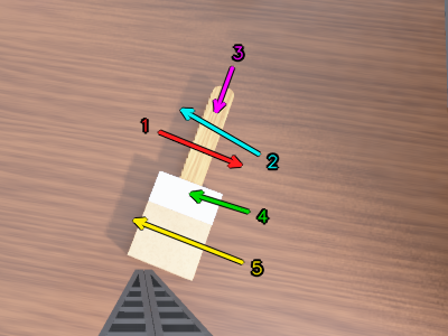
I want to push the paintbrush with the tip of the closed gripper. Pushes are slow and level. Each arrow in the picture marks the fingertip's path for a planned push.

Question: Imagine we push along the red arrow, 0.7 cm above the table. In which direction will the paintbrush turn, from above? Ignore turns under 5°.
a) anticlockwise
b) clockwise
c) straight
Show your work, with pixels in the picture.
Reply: The push goes from (160, 132) to (239, 164).
In the picture, it goes mostly right.
The center of mass is at (186, 192).
The push's line passes above the center of mass.
Pushing right, above the center of mass, turns it clockwise.
Answer: b
